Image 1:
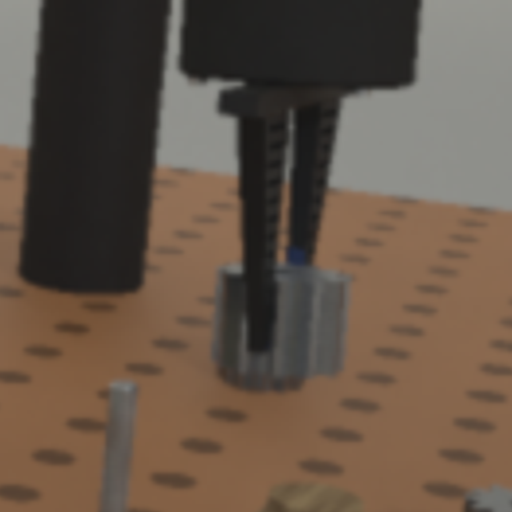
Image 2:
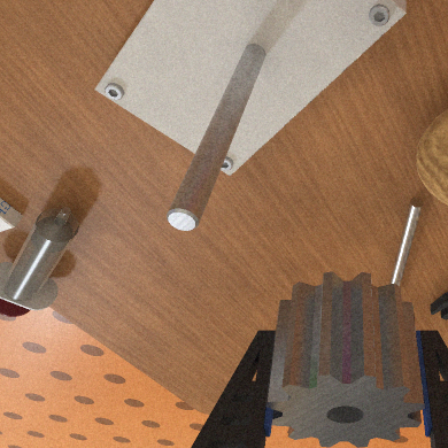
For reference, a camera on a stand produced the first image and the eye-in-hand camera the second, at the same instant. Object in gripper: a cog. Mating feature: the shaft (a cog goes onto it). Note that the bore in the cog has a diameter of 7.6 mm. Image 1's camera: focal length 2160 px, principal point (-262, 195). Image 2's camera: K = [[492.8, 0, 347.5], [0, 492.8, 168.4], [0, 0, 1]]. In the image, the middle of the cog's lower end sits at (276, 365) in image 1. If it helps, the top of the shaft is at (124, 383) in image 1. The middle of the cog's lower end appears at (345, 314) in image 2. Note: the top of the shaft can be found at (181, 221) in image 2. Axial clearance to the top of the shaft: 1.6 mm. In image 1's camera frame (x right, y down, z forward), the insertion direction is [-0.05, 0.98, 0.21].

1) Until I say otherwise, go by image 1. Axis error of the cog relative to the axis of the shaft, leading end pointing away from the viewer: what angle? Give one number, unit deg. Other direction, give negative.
-5
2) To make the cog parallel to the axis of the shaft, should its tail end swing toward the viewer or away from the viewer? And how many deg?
5 degrees toward
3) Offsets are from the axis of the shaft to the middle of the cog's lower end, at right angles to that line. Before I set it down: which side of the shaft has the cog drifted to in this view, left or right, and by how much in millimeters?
Right, 36 millimeters
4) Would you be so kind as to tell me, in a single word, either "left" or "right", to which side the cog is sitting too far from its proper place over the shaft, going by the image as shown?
right
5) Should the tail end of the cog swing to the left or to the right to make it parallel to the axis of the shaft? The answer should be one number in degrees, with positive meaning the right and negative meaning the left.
2
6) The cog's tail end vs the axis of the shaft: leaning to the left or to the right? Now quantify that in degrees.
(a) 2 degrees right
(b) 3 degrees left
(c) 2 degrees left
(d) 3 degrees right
c
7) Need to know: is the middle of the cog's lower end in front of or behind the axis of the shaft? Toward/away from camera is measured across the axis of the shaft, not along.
behind
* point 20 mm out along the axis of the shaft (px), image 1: (131, 303)
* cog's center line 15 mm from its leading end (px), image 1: (281, 306)
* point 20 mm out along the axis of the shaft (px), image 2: (145, 306)
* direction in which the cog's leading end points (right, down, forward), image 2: [0.00, -0.63, 0.77]
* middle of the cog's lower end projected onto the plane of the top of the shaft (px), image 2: (346, 308)
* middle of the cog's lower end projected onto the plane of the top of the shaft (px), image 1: (276, 371)
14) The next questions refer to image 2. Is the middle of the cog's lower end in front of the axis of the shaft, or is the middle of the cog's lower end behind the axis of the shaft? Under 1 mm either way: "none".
behind
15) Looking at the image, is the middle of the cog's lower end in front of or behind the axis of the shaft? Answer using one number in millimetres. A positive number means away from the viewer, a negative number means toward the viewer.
19
